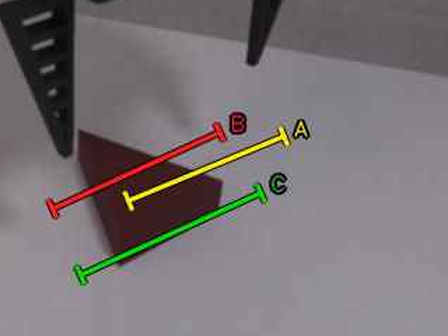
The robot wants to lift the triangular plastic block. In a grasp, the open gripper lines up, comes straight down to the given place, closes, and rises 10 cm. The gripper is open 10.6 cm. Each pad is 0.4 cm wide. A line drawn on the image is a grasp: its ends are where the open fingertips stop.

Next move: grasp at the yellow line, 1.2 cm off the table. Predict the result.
A finger hits the triangular plastic block on the way in.
